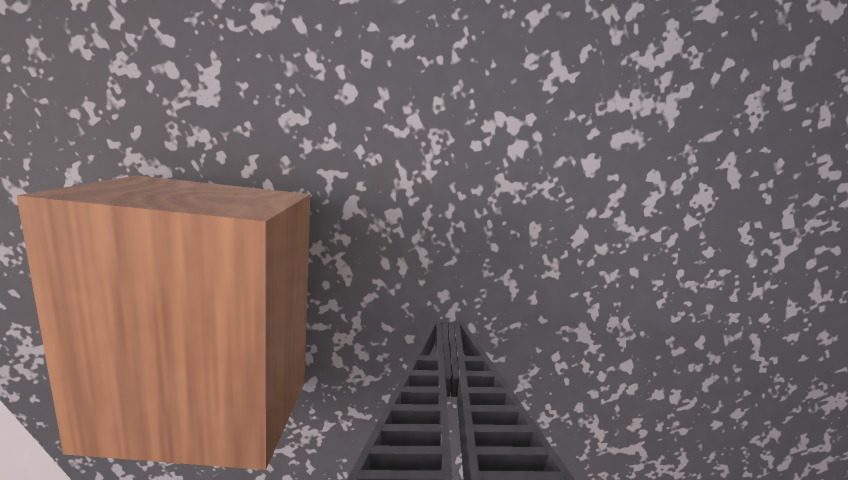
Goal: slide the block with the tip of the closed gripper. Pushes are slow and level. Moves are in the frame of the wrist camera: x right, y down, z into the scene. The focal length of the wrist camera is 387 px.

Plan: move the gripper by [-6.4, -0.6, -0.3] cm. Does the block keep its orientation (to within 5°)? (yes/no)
yes

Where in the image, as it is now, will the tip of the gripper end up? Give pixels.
[241, 313]
